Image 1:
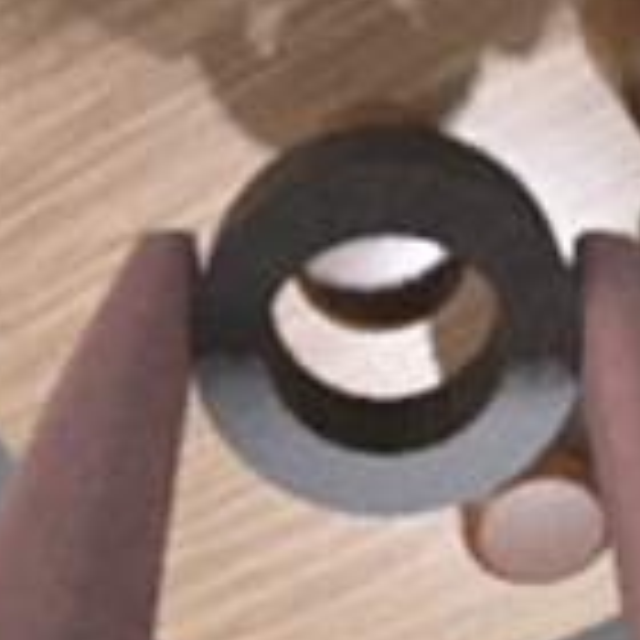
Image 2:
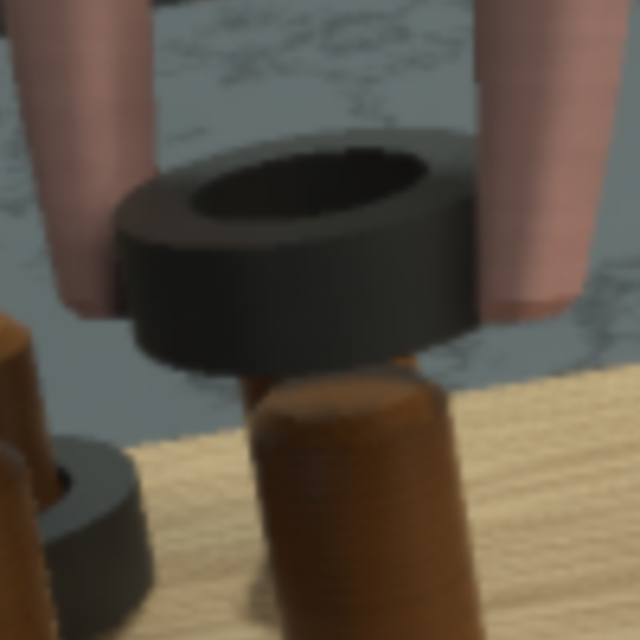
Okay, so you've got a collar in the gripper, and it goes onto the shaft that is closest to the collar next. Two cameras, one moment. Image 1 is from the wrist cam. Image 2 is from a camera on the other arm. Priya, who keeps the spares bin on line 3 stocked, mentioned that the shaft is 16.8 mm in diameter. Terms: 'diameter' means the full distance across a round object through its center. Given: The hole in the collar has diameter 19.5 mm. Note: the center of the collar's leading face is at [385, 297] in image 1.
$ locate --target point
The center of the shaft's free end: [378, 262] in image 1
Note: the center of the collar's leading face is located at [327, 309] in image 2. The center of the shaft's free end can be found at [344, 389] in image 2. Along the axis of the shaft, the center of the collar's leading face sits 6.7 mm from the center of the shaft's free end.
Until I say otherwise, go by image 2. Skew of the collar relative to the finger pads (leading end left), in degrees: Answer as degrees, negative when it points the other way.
0

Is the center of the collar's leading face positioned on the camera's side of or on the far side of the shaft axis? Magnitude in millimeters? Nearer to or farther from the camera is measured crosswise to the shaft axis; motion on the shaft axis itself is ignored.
0.7 mm to the far side

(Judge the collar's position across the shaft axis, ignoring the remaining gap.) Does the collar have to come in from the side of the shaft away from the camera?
Yes

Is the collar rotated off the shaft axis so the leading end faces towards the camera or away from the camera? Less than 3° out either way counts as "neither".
neither
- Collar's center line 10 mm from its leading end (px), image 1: [387, 348]
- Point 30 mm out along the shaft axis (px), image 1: [381, 427]
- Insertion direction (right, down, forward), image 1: [0.00, -0.33, 0.94]
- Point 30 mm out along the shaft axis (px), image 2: [287, 33]
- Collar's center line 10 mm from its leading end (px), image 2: [309, 192]
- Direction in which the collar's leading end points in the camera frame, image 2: [0.16, 0.96, 0.22]
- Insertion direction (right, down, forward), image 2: [0.16, 0.96, 0.22]
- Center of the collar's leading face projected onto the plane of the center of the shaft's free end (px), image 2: [340, 387]
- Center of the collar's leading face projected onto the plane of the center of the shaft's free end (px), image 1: [384, 267]
